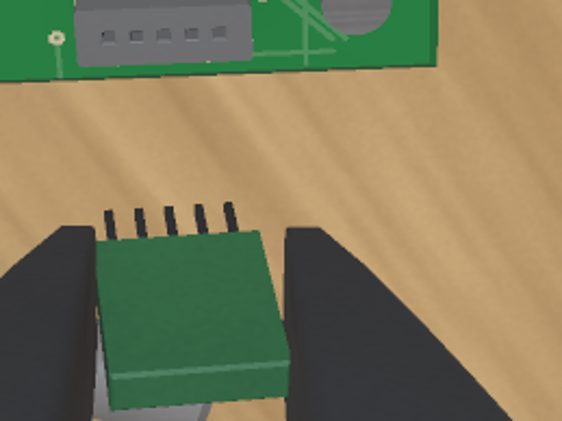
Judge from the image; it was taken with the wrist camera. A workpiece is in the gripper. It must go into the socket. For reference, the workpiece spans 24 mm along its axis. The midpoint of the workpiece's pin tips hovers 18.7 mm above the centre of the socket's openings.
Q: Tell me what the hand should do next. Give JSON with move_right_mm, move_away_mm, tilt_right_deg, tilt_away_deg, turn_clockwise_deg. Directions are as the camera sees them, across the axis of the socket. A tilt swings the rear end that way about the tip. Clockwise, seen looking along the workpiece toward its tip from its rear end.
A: {"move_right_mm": -0.8, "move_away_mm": -6.1, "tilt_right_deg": -7, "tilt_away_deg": 1, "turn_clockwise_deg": -3}
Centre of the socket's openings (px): [163, 35]
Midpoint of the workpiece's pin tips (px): [168, 209]
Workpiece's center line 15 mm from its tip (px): [188, 318]
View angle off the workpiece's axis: 35°
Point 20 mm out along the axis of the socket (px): [160, 158]
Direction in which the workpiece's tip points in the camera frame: [-0.15, -0.50, 0.85]
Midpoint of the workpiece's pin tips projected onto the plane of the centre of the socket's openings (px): [171, 92]
